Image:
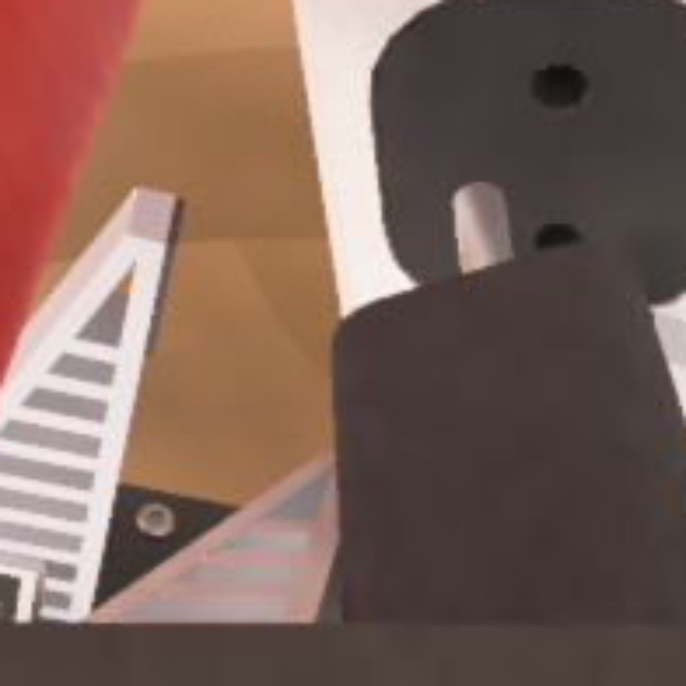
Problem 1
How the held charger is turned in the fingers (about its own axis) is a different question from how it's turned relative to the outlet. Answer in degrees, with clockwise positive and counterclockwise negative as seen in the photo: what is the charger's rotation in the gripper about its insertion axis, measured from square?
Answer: -16°

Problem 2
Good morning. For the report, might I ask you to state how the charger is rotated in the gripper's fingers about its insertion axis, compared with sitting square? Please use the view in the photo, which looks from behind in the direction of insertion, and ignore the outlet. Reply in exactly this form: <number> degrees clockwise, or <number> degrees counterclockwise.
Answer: 16 degrees counterclockwise

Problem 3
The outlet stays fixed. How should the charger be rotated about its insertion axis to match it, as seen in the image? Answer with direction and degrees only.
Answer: clockwise 15 degrees

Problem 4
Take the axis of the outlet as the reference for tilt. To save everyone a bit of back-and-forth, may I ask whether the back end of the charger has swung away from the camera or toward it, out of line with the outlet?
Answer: Toward

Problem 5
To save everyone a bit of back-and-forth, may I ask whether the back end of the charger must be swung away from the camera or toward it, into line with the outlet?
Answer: Away

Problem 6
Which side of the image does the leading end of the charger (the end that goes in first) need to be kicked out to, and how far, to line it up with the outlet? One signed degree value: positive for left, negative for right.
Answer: -7°

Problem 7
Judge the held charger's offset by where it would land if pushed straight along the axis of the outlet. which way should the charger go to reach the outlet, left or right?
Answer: right

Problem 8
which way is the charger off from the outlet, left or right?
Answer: left

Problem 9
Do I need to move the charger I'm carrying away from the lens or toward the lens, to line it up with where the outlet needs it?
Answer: I need to move it toward the lens.

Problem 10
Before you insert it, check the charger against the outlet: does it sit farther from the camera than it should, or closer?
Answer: Farther
